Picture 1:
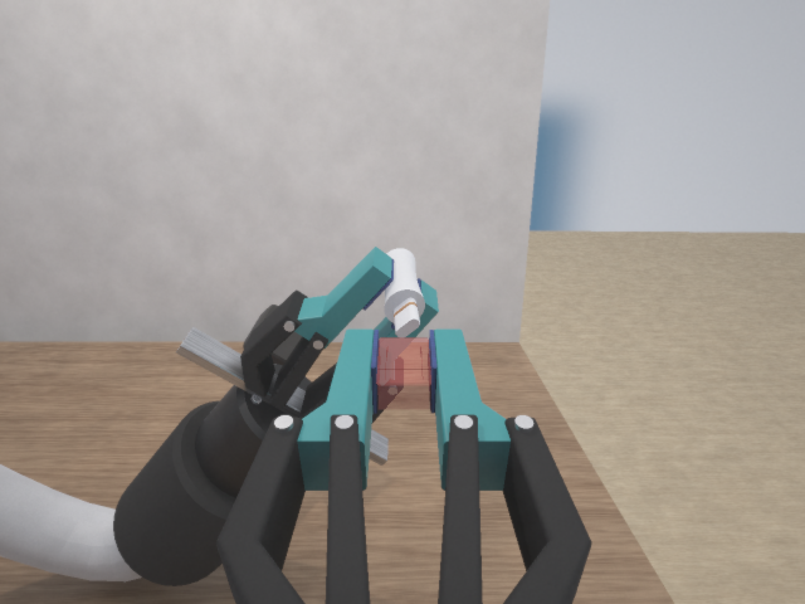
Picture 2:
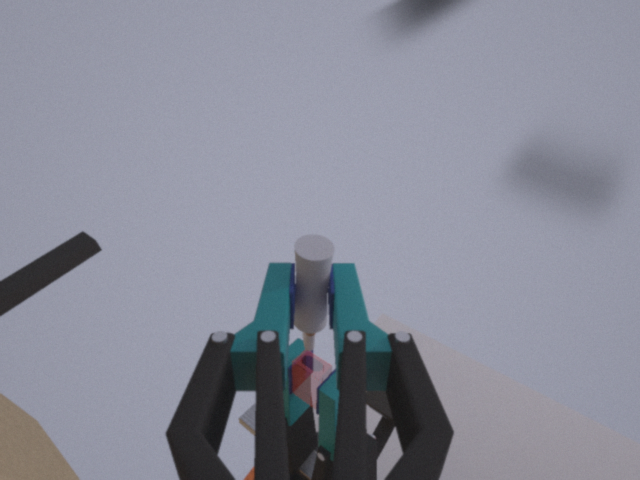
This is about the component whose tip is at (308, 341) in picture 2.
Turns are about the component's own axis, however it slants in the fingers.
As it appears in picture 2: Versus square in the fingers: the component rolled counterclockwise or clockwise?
Counterclockwise
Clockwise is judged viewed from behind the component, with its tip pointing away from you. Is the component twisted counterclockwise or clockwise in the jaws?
Counterclockwise
